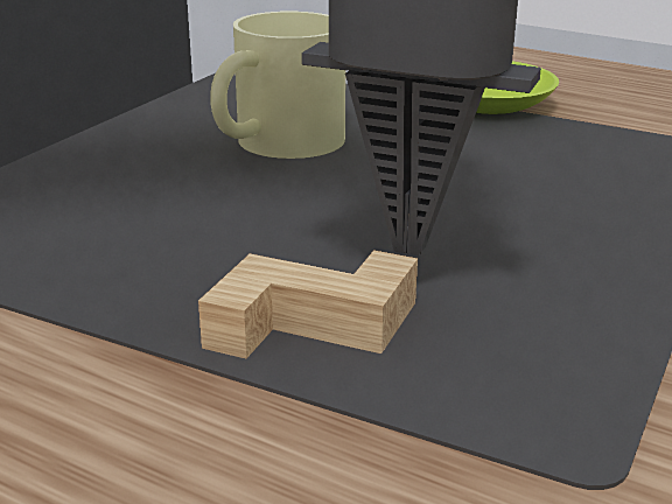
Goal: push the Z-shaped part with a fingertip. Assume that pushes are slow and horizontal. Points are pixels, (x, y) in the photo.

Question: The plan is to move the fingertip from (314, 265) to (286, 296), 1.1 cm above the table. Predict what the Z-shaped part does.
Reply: It slides, and turns counterclockwise by about 10° (seen from above).
